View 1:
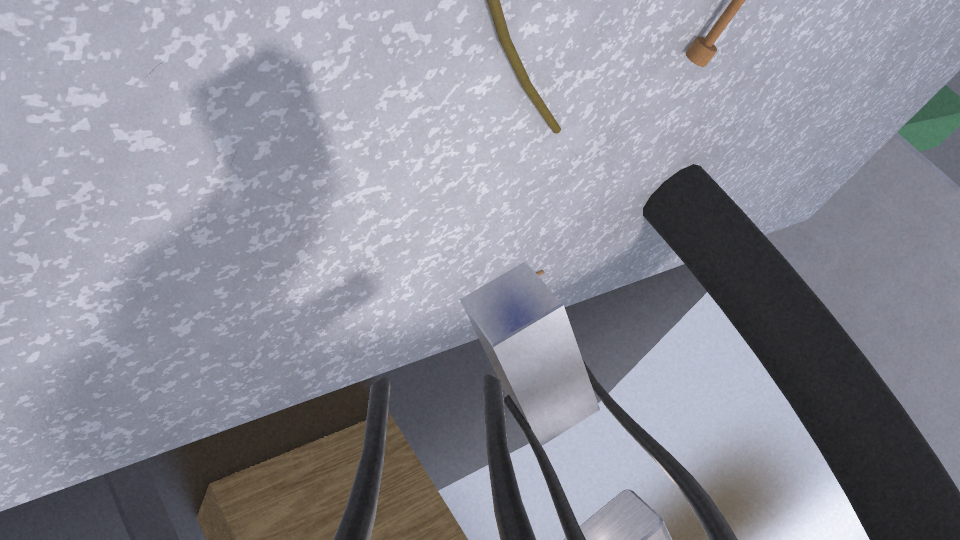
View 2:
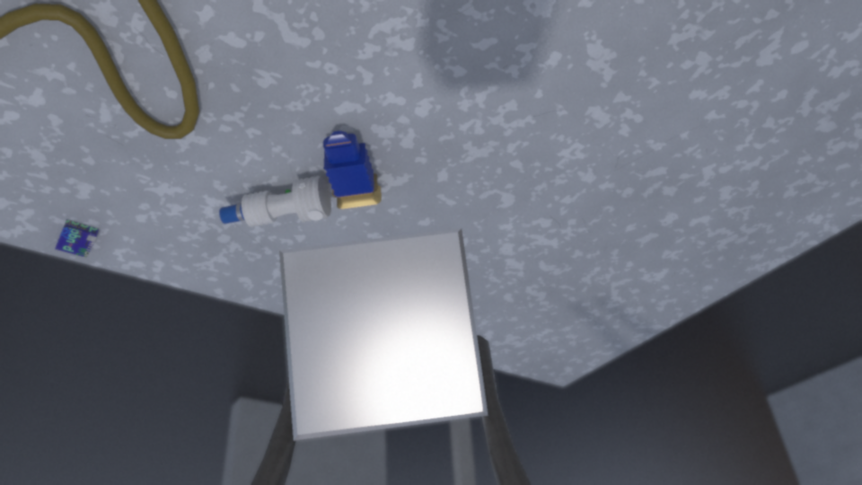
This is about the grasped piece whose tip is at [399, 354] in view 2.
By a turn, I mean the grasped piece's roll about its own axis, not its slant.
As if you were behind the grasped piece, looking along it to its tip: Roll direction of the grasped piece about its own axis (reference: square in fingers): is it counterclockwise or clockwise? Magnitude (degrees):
5° counterclockwise
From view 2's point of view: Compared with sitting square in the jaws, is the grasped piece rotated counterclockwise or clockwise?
Counterclockwise
